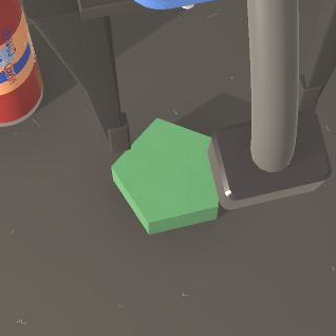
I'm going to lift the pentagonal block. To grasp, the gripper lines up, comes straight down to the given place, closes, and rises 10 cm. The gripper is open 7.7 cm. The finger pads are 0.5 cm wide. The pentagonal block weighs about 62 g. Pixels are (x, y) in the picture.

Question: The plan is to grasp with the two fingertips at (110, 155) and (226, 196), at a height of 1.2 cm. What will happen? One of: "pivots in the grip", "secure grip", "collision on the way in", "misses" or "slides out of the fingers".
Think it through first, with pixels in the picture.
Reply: Way in: clear.
The fingers overlap it by 0.9 cm from their tips.
Width at the pads: 6.4 cm
Once gripped, the pads press on it about 20° from head-on.
Weight: about 62 g
Center of mass: (171, 177), 0.1 cm horizontally from the middle of where it's gripped
The pads can hold that.
Answer: secure grip
